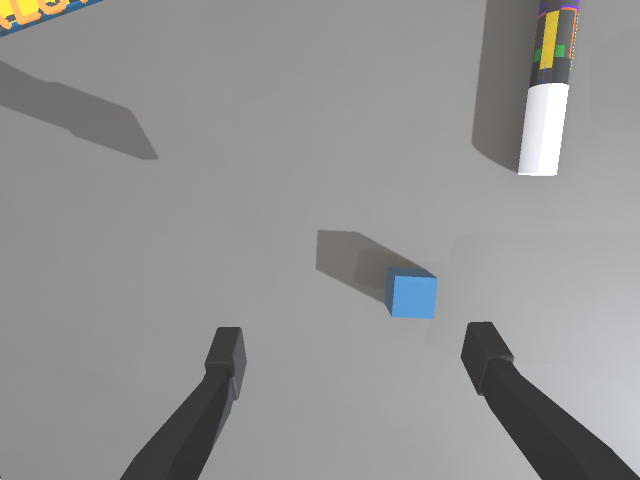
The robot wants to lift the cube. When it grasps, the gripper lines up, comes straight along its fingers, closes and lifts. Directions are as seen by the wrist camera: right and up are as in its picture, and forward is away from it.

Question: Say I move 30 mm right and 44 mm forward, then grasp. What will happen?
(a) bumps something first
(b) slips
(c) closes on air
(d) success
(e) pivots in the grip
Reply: c

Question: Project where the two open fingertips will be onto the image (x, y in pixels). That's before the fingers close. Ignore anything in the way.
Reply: [331, 316] and [491, 313]

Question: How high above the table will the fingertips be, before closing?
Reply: 28 mm

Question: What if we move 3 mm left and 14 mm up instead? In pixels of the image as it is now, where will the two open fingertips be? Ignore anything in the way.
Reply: [236, 302] and [455, 297]

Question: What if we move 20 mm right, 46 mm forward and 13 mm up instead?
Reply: [309, 287] and [467, 283]

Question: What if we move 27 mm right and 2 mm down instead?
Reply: [324, 351] and [543, 346]

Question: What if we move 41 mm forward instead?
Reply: [263, 318] and [426, 314]

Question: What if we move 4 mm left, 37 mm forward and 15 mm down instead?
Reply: [253, 354] and [420, 351]

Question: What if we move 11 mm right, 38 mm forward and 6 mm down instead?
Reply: [286, 333] and [453, 329]

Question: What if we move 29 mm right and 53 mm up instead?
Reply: [331, 187] and [550, 182]

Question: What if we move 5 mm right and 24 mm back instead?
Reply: [245, 371] and [519, 365]
